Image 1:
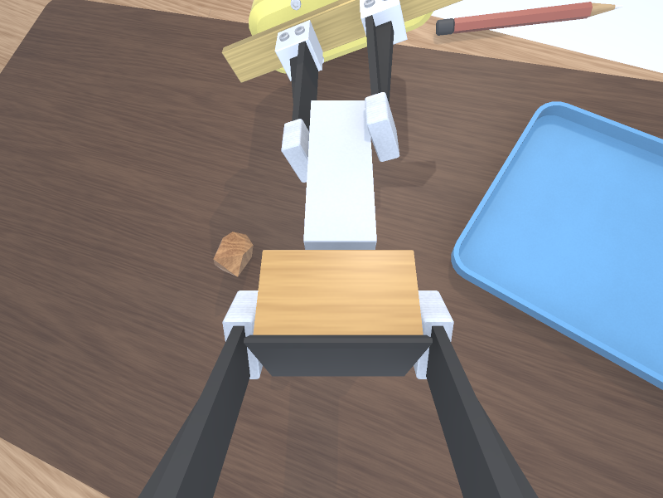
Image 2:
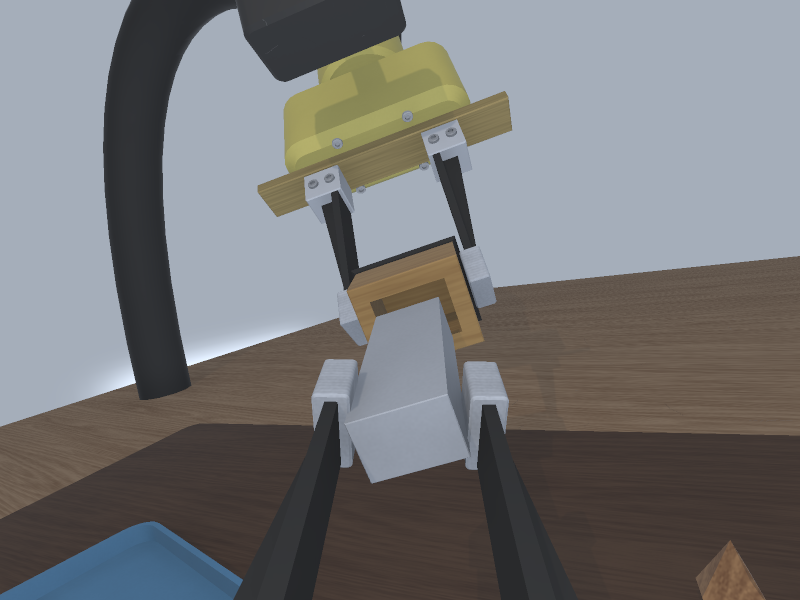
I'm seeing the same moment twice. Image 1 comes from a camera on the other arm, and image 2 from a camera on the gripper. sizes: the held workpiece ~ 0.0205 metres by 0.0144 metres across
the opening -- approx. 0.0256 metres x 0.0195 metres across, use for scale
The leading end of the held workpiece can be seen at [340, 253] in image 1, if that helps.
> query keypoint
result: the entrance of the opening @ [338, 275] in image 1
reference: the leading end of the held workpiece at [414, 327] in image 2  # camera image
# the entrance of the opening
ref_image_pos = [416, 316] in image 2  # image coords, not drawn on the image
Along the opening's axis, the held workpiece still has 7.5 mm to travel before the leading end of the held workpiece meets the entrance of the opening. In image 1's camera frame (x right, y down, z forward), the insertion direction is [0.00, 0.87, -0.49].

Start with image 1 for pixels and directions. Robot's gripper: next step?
It's lined up and straight, so guide it straight in.
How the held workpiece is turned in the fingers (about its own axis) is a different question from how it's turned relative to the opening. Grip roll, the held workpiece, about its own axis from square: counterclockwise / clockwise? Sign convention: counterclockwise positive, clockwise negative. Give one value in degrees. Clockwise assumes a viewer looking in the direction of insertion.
20
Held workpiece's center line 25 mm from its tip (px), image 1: [339, 186]
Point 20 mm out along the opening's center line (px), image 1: [338, 217]
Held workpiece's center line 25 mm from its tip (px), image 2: [412, 362]
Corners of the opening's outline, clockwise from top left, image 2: [369, 302], [444, 277], [462, 331], [390, 353]
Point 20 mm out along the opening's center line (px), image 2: [415, 341]
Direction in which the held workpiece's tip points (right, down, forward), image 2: [0.04, -0.31, 0.95]
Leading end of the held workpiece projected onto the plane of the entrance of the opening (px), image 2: [415, 318]
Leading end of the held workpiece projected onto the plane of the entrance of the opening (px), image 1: [340, 276]
